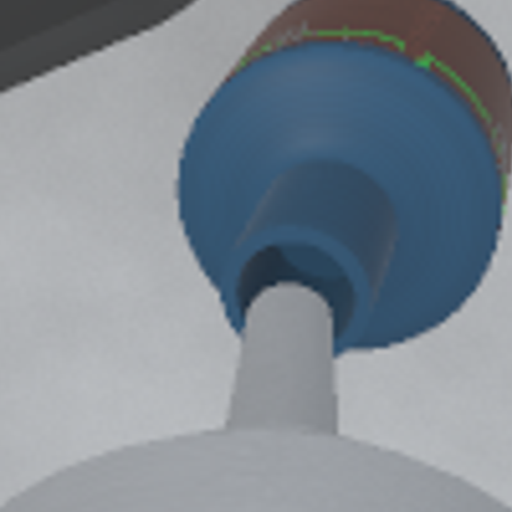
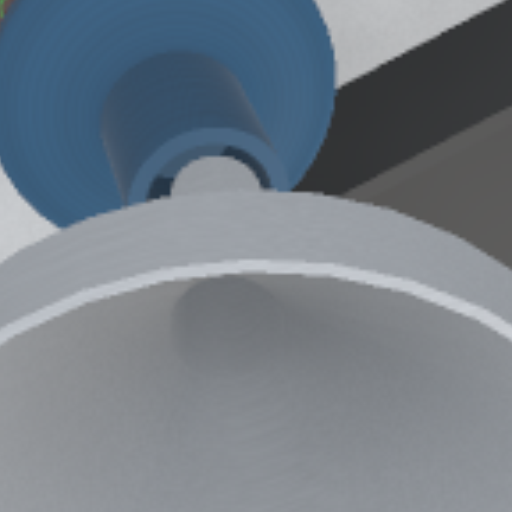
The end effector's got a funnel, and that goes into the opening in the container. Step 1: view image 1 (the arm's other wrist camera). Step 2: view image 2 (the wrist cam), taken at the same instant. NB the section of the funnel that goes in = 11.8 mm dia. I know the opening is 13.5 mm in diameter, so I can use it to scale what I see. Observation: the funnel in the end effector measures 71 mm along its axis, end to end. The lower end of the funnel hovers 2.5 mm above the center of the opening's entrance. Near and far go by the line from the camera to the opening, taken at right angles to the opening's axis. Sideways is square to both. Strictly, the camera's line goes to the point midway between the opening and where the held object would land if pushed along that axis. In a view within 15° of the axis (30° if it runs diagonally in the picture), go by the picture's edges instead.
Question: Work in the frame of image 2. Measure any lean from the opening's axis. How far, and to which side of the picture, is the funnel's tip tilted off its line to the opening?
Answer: 8° to the right
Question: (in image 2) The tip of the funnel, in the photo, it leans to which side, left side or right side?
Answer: right
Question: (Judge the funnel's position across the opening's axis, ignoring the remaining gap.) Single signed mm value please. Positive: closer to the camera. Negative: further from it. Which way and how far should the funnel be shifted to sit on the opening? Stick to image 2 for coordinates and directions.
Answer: -2
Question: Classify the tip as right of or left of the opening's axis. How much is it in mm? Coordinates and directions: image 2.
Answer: right, 1 mm
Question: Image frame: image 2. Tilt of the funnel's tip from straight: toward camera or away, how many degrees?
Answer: Away, 7°
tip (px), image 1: (289, 321)
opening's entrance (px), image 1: (295, 297)
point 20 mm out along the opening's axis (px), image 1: (257, 383)
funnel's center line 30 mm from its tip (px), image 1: (278, 483)
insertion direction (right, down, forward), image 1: [0.21, -0.47, 0.85]
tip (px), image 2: (215, 198)
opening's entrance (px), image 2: (209, 202)
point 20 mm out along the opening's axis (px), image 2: (250, 299)
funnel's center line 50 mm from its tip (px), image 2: (237, 466)
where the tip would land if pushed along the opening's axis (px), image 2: (211, 187)
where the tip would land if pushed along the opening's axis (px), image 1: (293, 311)
